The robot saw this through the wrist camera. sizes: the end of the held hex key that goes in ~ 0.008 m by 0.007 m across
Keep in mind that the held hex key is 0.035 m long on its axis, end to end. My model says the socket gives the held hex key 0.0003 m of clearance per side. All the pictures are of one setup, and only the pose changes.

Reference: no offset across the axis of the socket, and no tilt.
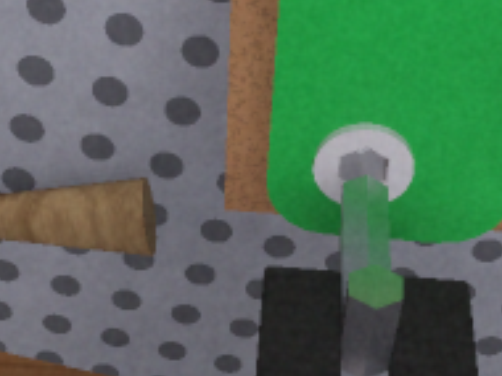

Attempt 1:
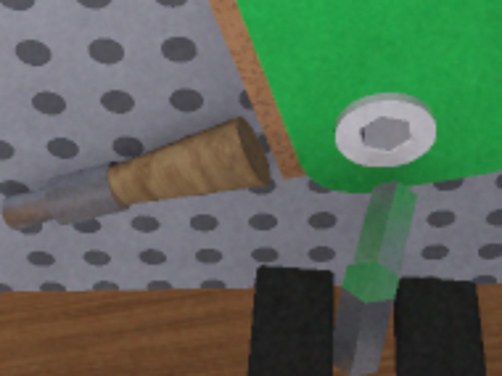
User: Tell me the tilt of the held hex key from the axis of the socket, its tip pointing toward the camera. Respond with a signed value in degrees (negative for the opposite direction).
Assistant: -15

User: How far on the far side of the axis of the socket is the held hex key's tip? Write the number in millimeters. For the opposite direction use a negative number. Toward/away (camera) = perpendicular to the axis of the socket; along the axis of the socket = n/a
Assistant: 3.1

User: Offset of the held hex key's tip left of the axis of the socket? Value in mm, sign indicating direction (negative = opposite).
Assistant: -0.5

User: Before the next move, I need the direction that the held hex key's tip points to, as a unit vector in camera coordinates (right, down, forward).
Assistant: [0.24, -0.69, 0.69]

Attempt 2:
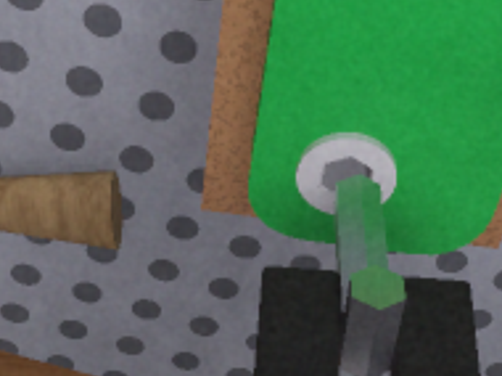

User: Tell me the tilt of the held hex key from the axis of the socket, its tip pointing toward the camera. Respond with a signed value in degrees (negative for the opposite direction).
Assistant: 1

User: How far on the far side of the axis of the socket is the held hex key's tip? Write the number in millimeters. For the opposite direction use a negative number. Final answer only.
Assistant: -1.1

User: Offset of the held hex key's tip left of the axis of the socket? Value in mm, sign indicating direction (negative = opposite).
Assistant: -1.6

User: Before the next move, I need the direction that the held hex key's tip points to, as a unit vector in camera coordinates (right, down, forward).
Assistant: [0.01, -0.74, 0.67]

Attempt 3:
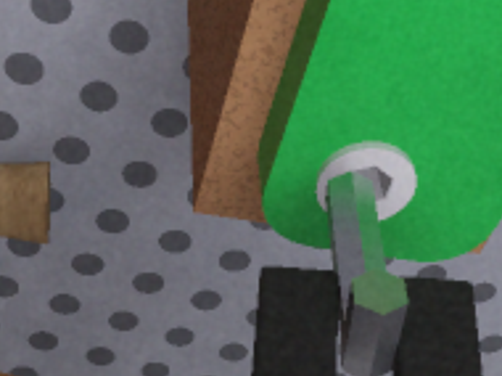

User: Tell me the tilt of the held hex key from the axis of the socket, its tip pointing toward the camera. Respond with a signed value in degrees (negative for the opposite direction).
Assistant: 1

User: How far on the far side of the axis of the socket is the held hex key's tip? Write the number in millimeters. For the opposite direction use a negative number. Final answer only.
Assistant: -3.3

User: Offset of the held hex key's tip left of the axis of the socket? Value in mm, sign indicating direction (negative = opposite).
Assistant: 2.8

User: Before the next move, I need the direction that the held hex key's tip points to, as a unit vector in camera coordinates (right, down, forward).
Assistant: [-0.04, -0.76, 0.64]

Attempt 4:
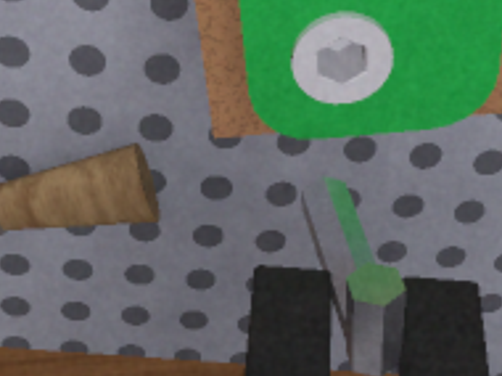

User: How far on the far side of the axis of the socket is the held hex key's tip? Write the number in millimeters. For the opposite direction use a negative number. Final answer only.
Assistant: 11.9

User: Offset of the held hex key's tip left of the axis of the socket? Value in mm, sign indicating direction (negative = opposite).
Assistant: 6.1

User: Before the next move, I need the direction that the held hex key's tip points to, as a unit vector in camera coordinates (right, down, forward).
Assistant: [-0.20, -0.72, 0.67]

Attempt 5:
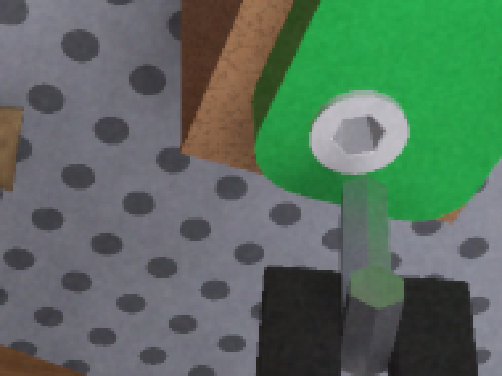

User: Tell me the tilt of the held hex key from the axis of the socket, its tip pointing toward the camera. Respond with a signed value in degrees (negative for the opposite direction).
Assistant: -2

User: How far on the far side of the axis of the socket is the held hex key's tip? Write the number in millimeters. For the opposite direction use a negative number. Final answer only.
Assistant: 1.3

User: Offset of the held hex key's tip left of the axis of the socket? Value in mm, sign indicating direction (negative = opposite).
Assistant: 0.8

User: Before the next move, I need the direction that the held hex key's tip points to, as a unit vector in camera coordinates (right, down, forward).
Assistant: [0.05, -0.73, 0.68]

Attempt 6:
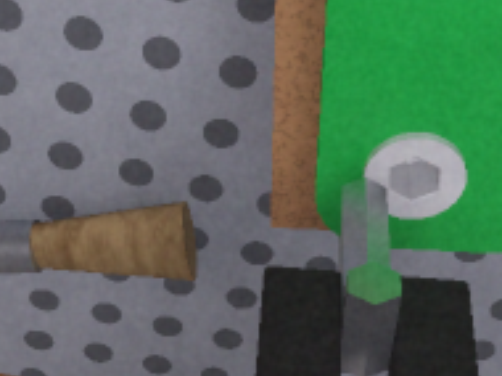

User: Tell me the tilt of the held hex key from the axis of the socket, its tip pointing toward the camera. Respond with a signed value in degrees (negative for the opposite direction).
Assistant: 0

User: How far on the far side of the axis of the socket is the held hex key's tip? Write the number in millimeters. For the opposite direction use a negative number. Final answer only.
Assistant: 0.7

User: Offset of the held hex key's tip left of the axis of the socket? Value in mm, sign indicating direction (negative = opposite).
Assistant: 8.1

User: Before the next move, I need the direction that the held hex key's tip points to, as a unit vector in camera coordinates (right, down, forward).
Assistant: [0.05, -0.71, 0.70]

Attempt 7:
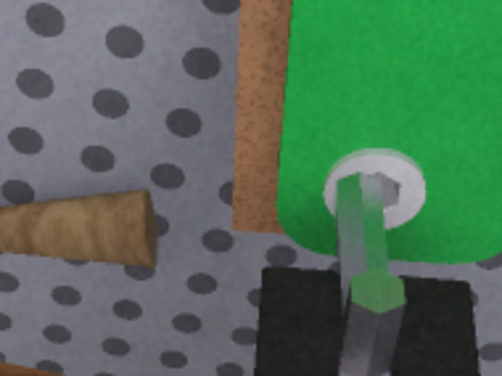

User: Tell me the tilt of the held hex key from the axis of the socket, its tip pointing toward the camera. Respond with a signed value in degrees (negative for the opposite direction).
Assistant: 2

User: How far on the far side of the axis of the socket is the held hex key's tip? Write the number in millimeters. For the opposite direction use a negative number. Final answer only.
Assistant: -2.4

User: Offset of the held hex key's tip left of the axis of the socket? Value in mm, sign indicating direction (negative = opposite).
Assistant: 2.8

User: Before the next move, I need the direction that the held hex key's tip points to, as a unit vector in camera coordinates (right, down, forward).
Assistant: [0.01, -0.76, 0.65]
